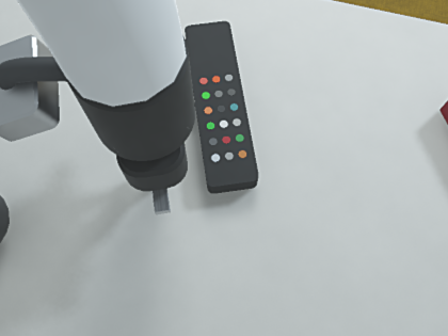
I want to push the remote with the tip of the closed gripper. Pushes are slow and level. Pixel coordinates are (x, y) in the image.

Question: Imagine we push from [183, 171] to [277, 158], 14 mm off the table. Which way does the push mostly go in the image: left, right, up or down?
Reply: right

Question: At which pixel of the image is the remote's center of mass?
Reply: [219, 102]

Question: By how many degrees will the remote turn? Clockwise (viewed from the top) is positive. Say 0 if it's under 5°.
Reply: -37
